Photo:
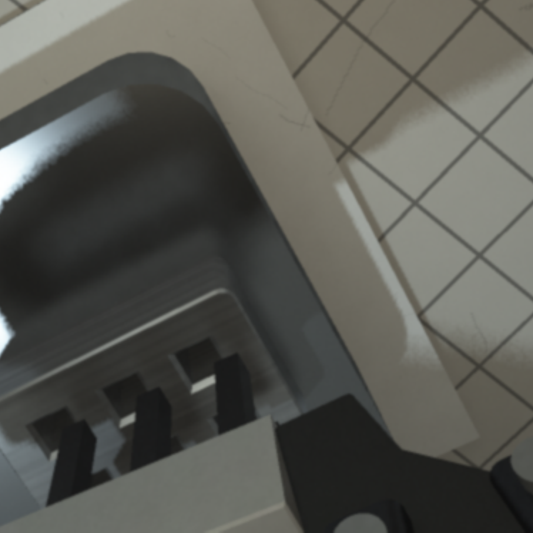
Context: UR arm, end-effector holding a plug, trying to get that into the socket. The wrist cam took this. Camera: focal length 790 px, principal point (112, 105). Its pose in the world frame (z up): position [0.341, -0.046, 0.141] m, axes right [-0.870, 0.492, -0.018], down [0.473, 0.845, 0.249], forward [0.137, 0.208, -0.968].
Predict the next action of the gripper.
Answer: Swing the plug's rear end 4 degrees to the right, pivoting on its leading end. Move the plug 4 mm to the left and 3 mm further from the camera. Then push it straight in.

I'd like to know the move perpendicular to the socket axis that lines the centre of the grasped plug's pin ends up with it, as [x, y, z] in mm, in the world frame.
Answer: [4.6, 1.0, 0.0]

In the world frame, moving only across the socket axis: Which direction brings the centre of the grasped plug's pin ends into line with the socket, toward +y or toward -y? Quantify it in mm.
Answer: 1 mm +y

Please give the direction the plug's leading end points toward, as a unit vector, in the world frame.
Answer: [-0.07, 0.02, -1.00]

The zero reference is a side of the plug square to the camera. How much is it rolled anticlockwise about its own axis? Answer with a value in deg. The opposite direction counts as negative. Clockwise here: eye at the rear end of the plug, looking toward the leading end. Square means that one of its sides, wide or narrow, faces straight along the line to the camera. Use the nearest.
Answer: 29

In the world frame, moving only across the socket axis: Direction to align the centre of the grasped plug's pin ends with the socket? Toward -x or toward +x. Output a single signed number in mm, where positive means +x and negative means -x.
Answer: 5
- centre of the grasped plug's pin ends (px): (174, 434)
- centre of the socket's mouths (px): (148, 430)
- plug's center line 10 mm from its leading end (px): (174, 486)
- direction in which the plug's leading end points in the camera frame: [0.08, -0.27, 0.96]
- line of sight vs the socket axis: 37 degrees

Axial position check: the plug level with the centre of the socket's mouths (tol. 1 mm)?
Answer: no
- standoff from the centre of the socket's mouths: 5 mm
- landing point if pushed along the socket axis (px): (172, 412)
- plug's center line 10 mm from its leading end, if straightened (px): (179, 485)
